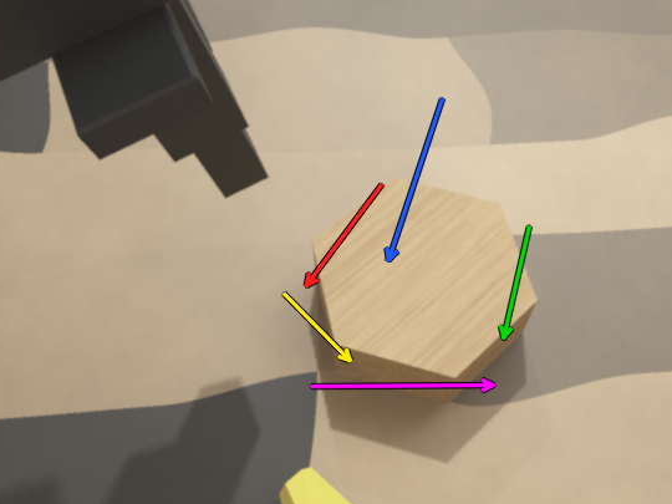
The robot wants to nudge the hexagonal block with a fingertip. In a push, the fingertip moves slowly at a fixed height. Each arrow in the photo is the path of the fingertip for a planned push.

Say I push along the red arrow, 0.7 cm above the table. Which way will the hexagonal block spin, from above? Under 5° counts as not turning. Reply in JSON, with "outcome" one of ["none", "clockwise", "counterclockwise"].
{"outcome": "counterclockwise"}
